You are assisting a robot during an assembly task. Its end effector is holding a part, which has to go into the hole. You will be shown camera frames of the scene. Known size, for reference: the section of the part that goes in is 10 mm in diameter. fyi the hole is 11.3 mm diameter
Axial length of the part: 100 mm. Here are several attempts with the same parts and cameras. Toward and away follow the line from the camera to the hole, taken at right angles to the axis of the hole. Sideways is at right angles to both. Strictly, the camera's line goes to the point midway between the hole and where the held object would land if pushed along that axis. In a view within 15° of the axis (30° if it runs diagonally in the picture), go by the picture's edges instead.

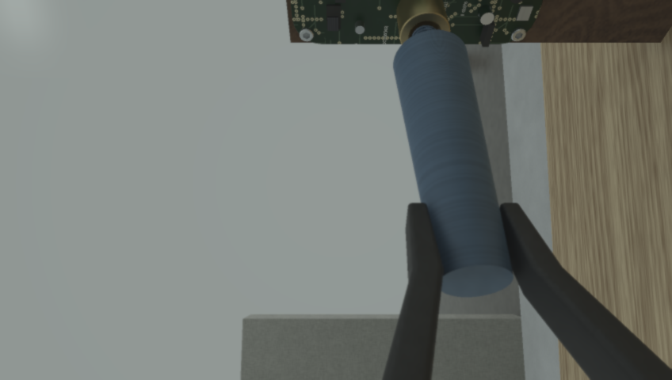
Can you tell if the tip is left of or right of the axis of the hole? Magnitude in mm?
0 mm
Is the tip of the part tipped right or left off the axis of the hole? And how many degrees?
0°
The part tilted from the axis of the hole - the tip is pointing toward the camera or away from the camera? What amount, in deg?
0°
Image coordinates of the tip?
(424, 36)
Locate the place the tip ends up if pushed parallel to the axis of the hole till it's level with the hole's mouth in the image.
(424, 36)
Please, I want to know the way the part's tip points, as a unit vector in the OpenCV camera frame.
[0.00, -0.79, 0.62]

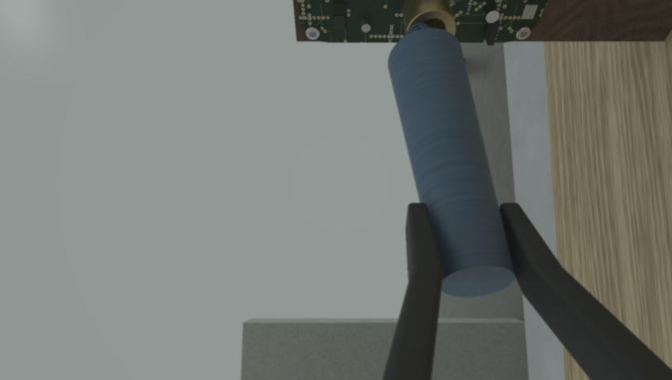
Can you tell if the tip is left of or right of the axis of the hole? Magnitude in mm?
Left, 5 mm
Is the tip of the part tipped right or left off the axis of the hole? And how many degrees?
Left, 1°
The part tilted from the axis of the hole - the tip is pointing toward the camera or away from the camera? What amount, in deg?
Toward, 2°
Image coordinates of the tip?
(418, 34)
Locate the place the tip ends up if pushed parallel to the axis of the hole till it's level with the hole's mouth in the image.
(417, 31)
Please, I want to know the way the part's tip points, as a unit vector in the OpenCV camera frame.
[-0.03, -0.79, 0.61]

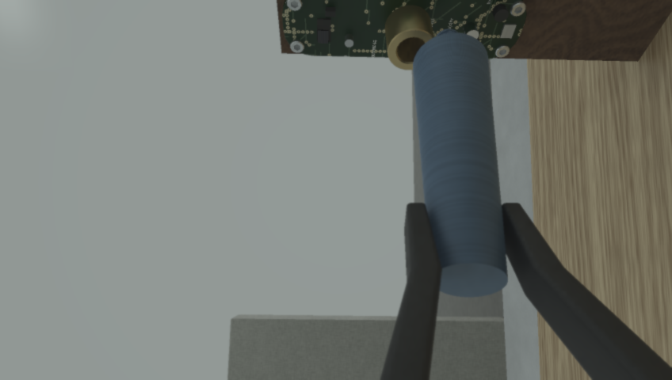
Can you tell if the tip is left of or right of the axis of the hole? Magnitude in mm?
Right, 14 mm
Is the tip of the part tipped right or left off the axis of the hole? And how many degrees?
Right, 5°
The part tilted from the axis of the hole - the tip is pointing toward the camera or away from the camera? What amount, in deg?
Away, 3°
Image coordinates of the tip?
(447, 40)
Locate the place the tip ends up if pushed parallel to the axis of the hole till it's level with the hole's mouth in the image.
(447, 39)
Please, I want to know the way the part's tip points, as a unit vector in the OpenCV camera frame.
[0.10, -0.77, 0.62]

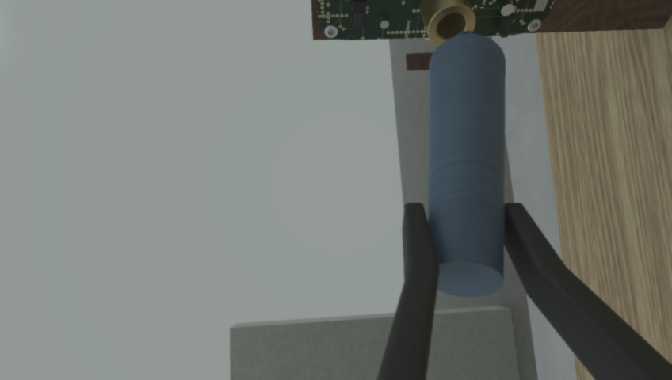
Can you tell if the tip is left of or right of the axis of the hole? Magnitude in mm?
Right, 3 mm
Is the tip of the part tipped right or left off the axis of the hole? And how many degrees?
Right, 12°
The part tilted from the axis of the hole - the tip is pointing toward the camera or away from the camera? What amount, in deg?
Away, 8°
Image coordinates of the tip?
(466, 41)
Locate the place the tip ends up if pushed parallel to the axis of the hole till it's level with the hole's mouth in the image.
(460, 28)
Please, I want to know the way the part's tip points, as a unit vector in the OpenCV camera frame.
[0.18, -0.76, 0.62]

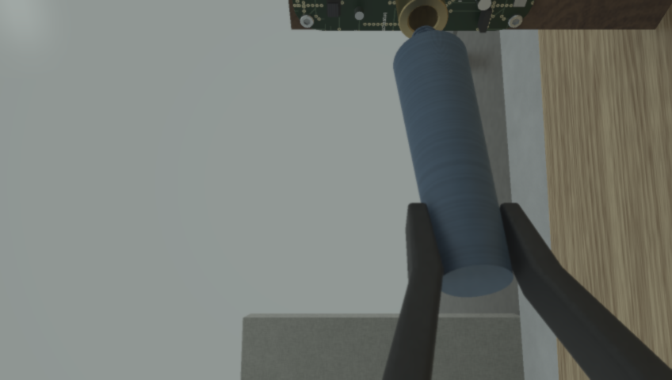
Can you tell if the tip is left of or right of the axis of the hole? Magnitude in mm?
Left, 1 mm
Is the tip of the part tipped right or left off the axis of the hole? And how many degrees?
0°
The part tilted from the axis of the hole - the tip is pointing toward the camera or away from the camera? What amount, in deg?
0°
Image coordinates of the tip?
(424, 36)
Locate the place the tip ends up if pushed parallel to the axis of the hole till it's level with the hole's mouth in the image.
(422, 25)
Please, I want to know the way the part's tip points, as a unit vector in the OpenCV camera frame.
[0.00, -0.79, 0.62]

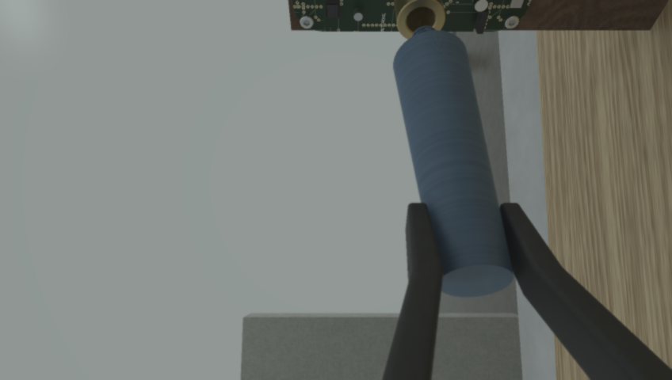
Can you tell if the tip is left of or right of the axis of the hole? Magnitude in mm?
0 mm
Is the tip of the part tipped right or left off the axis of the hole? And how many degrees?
0°
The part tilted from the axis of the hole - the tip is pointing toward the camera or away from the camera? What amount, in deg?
0°
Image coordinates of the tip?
(424, 36)
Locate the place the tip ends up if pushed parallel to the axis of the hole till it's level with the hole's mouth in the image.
(421, 22)
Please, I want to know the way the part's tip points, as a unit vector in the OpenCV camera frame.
[0.00, -0.79, 0.62]

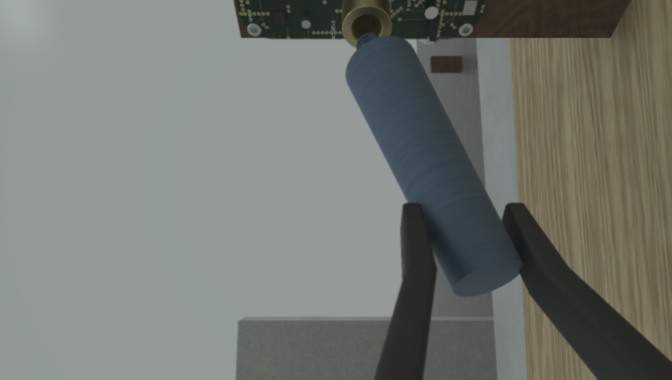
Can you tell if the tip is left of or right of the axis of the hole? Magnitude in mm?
0 mm
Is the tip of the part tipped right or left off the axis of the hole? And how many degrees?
Left, 14°
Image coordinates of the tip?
(368, 43)
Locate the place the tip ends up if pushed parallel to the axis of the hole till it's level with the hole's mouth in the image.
(367, 36)
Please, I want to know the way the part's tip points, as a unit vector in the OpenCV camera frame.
[-0.24, -0.75, 0.61]

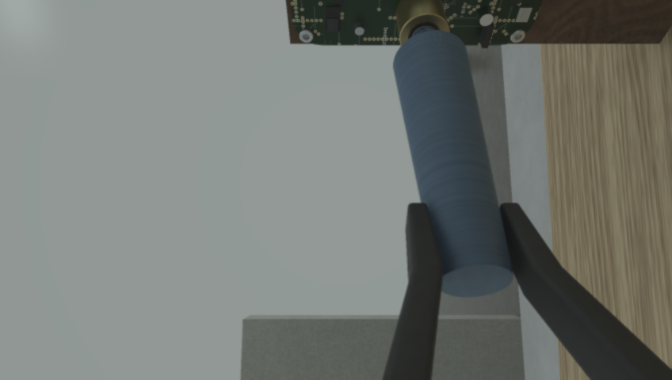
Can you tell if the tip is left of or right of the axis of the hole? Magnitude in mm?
0 mm
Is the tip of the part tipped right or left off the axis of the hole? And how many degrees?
0°
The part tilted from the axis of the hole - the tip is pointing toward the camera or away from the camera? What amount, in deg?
0°
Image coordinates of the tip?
(424, 36)
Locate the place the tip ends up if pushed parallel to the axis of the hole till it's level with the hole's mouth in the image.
(424, 36)
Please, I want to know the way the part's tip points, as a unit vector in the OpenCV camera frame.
[0.00, -0.79, 0.62]
